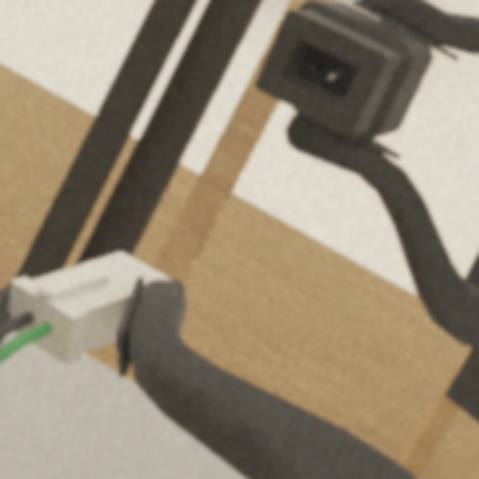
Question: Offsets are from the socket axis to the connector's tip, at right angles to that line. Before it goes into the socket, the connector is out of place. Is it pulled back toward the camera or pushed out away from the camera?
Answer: Pushed out
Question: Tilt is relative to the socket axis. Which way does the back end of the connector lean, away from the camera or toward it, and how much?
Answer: Away from the camera, 20 degrees.
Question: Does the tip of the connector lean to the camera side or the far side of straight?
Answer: It leans to the camera side, by 20°.
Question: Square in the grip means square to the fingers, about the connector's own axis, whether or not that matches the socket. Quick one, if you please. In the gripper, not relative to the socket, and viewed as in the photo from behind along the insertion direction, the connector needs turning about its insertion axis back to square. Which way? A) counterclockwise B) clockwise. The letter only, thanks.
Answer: A
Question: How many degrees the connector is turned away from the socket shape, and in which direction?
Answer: 10° counterclockwise
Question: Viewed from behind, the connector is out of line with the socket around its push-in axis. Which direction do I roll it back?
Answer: Clockwise
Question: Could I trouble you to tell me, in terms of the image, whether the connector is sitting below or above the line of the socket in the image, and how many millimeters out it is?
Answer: Below, 20 mm
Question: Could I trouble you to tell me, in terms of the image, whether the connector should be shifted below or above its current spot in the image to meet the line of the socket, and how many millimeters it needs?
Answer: Above, 20 mm
